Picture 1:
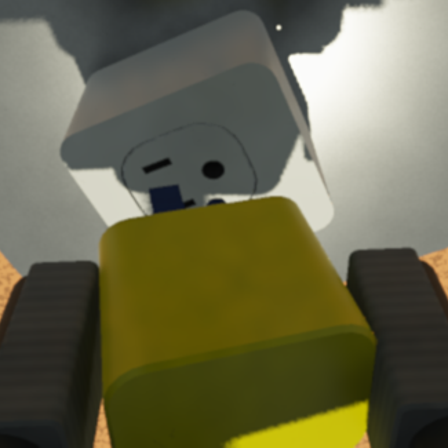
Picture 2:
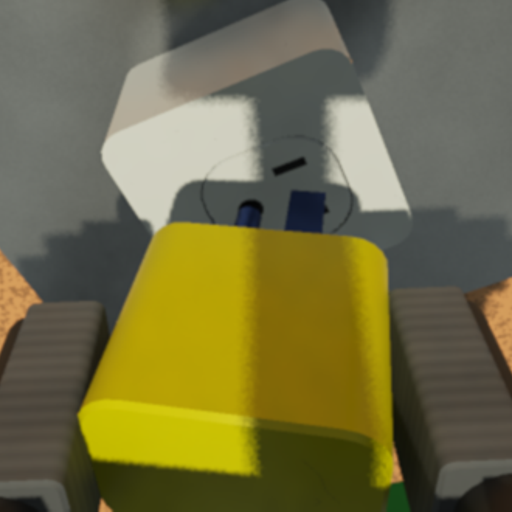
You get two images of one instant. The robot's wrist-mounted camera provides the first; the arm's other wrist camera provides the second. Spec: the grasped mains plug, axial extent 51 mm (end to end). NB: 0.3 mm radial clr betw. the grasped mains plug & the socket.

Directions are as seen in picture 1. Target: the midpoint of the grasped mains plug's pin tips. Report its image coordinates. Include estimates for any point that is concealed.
[189, 209]
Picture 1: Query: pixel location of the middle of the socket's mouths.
[189, 178]
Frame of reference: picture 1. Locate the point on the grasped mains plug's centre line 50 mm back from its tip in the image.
[246, 413]
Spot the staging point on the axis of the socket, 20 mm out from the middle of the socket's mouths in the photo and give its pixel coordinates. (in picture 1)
[187, 238]
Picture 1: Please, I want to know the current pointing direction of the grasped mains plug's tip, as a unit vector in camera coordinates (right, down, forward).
[-0.22, -0.42, 0.88]
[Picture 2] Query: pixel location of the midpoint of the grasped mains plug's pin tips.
[280, 217]
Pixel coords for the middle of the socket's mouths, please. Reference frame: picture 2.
[277, 199]
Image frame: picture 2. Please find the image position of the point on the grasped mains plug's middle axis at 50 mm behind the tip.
[233, 477]
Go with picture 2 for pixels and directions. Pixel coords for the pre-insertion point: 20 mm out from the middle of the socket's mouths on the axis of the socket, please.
[285, 265]
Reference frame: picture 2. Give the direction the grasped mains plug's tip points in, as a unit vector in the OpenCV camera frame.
[0.16, -0.55, 0.82]
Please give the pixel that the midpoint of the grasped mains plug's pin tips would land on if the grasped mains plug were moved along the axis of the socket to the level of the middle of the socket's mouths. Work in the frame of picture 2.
[277, 191]
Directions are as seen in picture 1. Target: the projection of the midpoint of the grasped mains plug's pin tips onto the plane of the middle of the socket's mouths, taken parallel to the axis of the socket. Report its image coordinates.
[190, 185]
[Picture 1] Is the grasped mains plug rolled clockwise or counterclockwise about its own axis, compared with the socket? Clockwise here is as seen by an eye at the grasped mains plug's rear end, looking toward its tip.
clockwise
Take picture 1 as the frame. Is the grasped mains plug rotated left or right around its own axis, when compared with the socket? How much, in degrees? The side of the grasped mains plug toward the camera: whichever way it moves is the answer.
right, 22.3°
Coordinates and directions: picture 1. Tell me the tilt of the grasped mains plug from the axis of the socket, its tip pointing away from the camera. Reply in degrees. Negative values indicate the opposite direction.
+4.6
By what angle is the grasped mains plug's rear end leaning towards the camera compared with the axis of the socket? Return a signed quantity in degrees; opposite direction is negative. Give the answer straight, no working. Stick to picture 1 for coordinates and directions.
+4.6
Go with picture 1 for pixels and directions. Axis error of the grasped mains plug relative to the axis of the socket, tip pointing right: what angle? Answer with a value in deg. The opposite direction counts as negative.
-10.5
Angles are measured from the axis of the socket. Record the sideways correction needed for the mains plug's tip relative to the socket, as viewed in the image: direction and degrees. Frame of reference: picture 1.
Right, 10.5°
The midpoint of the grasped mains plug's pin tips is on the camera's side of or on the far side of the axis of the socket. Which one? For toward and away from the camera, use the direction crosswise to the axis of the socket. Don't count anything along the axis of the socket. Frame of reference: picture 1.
far side
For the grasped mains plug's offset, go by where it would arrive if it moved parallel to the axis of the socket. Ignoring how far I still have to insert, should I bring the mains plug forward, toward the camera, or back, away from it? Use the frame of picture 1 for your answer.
I should bring it forward.
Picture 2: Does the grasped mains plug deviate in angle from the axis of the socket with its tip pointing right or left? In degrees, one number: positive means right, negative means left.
+11.2
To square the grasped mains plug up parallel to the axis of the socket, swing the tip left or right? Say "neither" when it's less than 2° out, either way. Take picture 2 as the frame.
left
